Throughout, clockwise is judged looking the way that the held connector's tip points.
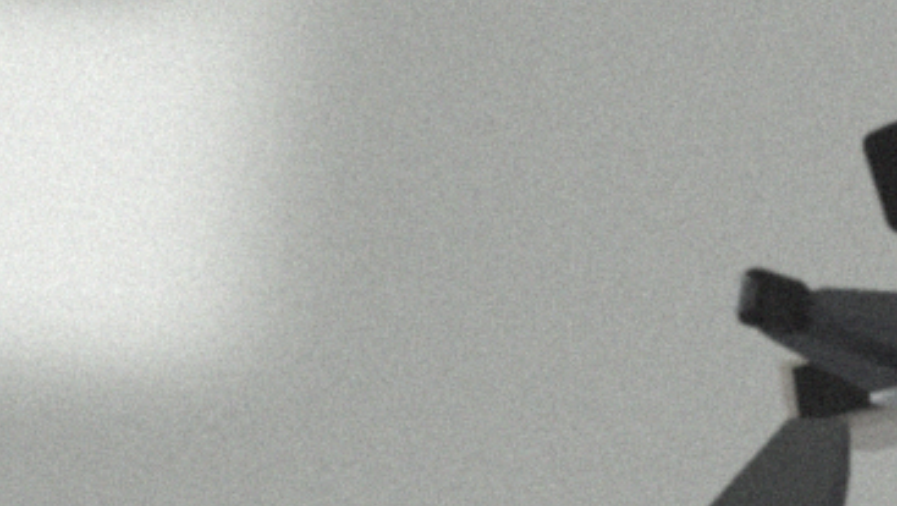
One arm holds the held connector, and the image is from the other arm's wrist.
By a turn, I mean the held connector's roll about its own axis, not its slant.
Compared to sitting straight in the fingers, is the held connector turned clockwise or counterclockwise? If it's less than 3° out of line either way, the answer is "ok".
counterclockwise

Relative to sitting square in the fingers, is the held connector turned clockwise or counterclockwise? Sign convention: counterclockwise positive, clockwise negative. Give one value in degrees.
18.9
